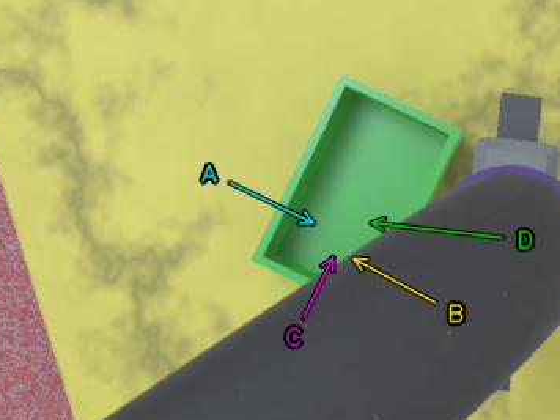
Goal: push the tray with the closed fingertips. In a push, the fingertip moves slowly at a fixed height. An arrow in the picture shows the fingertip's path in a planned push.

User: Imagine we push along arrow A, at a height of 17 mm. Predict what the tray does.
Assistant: It slides, and turns counterclockwise by about 20° (seen from above).
